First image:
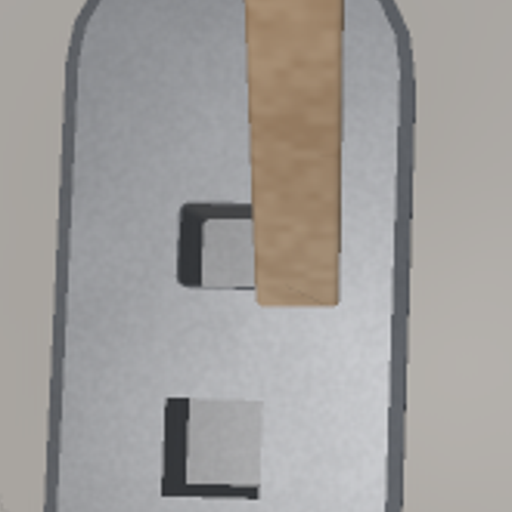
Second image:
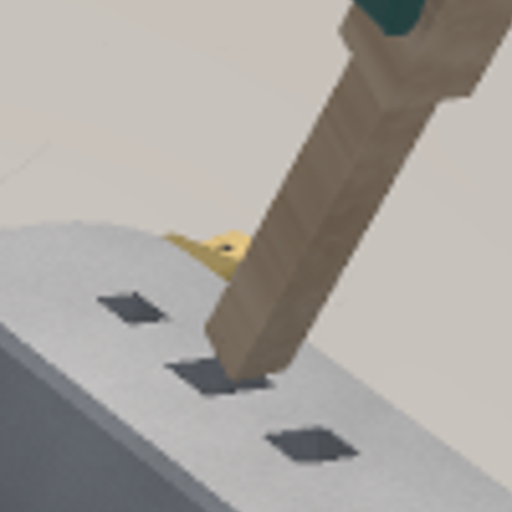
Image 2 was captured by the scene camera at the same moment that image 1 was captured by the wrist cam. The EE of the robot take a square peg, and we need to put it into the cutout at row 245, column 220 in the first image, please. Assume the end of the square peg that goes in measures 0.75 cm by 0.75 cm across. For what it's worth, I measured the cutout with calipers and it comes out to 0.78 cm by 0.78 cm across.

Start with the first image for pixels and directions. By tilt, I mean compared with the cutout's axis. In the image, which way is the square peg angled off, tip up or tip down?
Tip down

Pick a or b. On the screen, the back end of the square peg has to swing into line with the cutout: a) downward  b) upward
a

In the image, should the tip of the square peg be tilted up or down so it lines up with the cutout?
up

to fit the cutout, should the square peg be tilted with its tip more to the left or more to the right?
right

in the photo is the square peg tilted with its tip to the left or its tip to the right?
left

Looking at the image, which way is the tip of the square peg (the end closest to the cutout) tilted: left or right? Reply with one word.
left

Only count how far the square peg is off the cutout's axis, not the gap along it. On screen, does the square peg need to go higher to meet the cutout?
Yes

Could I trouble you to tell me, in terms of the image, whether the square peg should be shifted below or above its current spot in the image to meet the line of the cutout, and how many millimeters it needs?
Above, 3.1 mm

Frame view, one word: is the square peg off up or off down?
down

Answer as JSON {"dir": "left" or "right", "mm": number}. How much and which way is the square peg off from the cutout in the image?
{"dir": "right", "mm": 7.9}
